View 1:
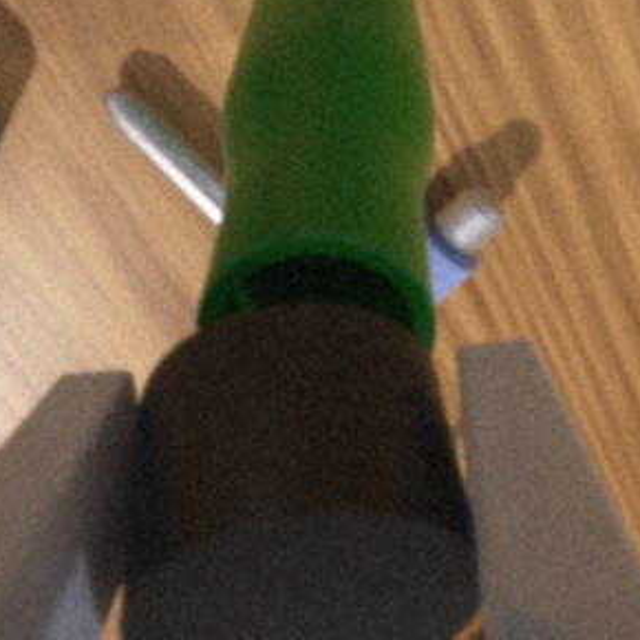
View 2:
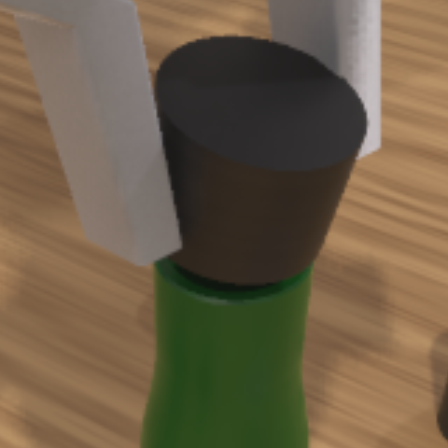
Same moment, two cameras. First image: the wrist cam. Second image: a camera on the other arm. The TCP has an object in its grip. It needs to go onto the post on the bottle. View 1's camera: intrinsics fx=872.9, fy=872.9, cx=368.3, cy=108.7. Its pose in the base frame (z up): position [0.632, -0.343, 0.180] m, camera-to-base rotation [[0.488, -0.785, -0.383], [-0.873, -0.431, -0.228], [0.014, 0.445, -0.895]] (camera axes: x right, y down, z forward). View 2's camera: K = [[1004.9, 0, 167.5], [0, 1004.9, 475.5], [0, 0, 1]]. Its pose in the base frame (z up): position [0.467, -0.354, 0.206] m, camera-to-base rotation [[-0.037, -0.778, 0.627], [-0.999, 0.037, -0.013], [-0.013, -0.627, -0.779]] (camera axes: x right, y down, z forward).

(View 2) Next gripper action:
Swing the object's rear end 11° to the left and 3° further from the camera, pivoting on its leading end. Move the object 0.7 mm to the right and 2.3 mm further from the camera. Then slide it straight on.
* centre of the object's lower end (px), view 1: [291, 403]
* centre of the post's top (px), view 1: [316, 335]
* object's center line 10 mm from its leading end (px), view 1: [300, 510]
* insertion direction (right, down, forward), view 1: [-0.01, -0.45, 0.90]
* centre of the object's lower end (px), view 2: [229, 216]
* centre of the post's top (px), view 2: [233, 248]
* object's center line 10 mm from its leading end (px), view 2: [247, 154]
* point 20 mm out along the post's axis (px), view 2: [239, 120]
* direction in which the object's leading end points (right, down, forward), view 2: [-0.17, 0.57, 0.81]
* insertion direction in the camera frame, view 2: [0.01, 0.63, 0.78]
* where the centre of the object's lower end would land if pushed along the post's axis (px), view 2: [227, 258]
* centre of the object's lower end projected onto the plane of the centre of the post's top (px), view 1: [296, 347]

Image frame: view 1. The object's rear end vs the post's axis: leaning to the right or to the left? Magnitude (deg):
8° right

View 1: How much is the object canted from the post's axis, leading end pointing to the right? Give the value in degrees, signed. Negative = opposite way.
-8

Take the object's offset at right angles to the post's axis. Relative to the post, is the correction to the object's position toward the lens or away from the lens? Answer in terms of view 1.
Toward the lens
